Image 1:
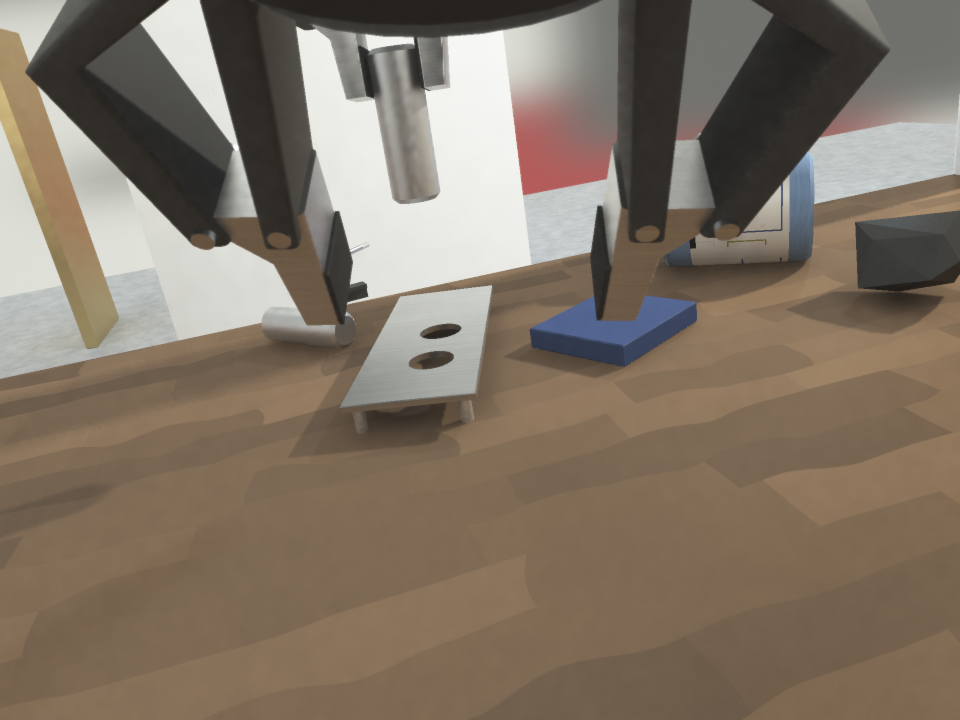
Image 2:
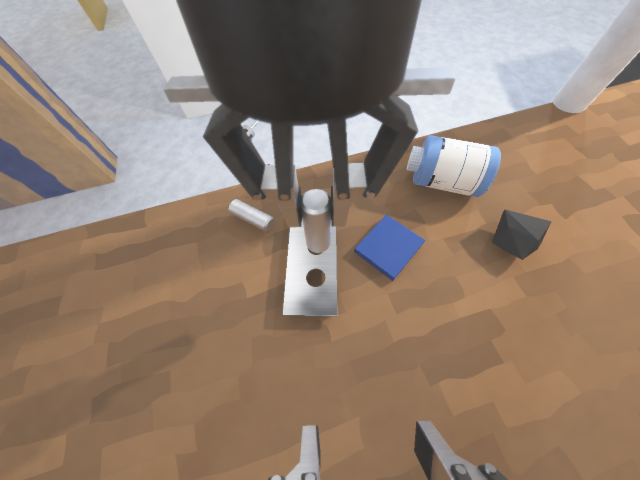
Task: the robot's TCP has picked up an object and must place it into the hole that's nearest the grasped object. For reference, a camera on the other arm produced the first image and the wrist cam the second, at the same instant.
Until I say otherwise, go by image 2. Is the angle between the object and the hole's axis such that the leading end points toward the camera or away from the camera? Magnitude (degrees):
Toward, 0.4°

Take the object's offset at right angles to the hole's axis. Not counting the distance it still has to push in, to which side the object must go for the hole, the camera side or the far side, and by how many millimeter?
To the camera side, 5 mm.

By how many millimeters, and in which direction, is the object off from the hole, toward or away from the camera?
5 mm away from the camera

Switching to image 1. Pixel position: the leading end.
(417, 199)

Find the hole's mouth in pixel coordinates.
(431, 359)

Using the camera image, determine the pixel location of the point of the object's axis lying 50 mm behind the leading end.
(395, 68)

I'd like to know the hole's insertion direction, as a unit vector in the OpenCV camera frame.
[0.14, 0.92, 0.37]

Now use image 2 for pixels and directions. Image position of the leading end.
(318, 243)

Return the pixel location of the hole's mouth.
(315, 277)

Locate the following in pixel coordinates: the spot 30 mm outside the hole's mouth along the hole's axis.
(314, 266)

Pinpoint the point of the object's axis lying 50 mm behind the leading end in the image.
(316, 206)

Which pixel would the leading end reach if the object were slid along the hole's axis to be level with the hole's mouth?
(320, 272)

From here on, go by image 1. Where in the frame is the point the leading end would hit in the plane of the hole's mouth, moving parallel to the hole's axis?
(444, 353)
